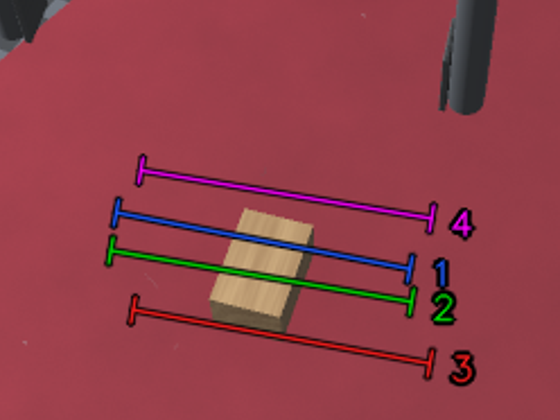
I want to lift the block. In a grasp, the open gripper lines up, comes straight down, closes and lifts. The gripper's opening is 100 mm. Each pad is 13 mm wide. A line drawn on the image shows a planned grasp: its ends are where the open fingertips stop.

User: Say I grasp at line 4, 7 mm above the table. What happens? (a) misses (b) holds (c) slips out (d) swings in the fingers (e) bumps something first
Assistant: a
